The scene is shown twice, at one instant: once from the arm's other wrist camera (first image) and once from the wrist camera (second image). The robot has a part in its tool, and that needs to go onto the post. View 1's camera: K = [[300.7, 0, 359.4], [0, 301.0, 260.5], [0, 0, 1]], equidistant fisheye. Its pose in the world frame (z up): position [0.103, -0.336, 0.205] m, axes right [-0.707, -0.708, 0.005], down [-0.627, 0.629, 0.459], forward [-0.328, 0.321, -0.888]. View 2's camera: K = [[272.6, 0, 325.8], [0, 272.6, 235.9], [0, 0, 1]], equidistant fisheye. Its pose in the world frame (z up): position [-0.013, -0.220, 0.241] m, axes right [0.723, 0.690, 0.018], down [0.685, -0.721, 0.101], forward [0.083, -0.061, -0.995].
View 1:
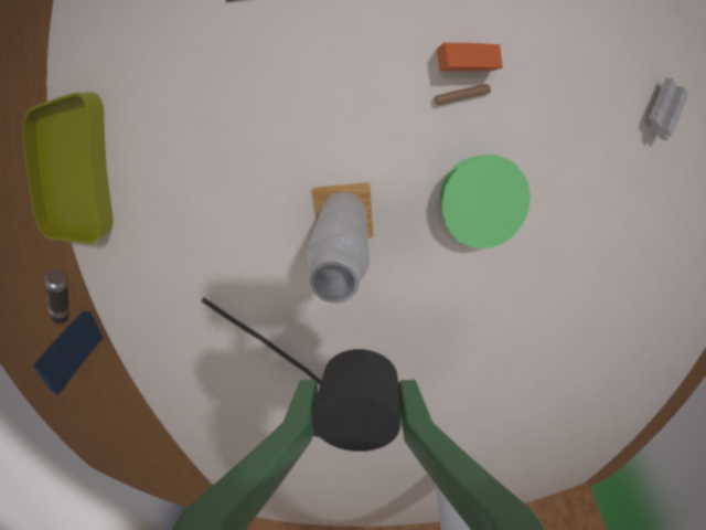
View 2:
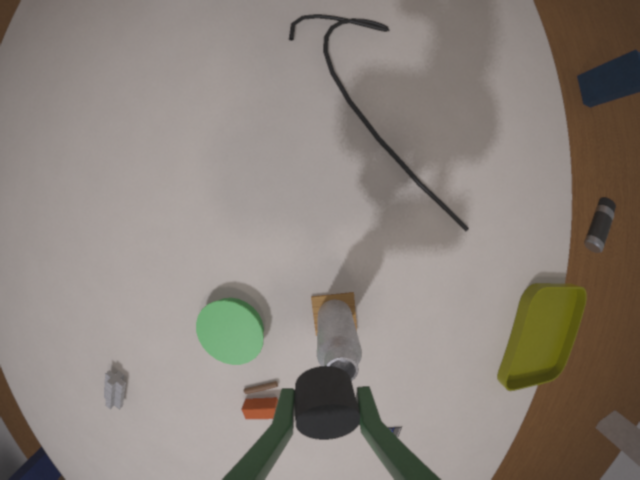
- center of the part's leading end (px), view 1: [360, 378]
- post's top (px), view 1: [334, 283]
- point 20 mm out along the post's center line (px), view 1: [330, 311]
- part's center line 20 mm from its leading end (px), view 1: [356, 419]
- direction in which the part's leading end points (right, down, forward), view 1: [0.07, -0.31, 0.95]
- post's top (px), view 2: [341, 371]
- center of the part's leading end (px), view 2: [323, 385]
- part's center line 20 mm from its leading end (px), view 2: [327, 418]
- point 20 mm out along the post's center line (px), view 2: [344, 390]
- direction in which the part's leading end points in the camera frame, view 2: [-0.09, -0.26, 0.96]
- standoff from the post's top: 37 mm
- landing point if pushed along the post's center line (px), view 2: [322, 348]
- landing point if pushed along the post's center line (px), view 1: [360, 315]

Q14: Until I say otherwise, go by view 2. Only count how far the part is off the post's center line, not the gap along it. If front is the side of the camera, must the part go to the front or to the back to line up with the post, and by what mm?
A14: To the back, 18 mm.

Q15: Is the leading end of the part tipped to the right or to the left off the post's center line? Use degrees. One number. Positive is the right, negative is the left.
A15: -4

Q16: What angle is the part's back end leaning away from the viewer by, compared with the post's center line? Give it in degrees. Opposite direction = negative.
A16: +10

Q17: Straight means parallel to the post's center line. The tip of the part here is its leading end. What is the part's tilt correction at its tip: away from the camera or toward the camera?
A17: The tip needs 10° away from the camera.

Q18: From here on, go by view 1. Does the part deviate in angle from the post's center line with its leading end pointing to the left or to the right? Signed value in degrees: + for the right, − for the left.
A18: +5

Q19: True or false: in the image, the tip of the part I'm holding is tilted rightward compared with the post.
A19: True

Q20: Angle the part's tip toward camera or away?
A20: toward

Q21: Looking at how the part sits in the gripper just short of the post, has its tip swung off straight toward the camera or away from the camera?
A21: Its tip has swung 9° away from the camera.
